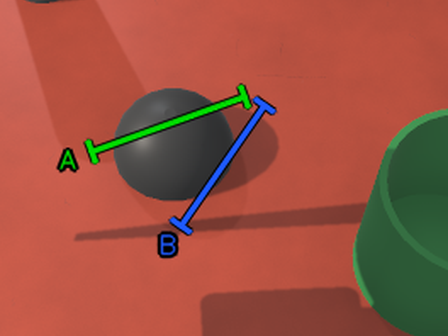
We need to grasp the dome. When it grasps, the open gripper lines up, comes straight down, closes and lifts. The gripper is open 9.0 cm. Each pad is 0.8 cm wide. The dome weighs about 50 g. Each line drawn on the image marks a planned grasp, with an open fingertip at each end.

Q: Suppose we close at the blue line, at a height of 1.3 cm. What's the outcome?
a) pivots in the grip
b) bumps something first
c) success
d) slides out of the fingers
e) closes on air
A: d
